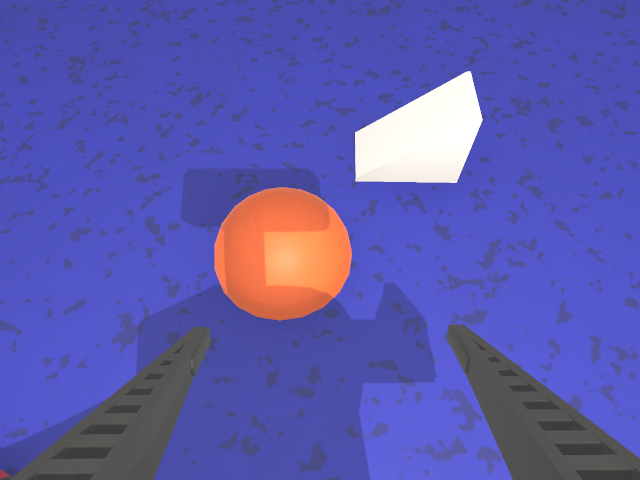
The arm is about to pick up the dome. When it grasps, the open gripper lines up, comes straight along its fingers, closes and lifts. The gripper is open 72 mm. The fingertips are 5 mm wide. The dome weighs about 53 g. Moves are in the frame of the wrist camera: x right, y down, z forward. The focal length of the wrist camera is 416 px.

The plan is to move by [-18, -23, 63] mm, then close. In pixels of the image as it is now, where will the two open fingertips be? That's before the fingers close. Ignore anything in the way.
[207, 252] and [365, 250]

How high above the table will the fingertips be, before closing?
23 mm

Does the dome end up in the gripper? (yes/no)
no

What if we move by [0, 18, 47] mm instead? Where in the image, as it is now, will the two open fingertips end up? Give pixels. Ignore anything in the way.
[239, 351] and [412, 350]

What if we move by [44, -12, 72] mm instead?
[342, 274] and [493, 272]

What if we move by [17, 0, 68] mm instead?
[284, 301] and [438, 299]

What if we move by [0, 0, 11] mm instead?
[218, 327] and [437, 324]
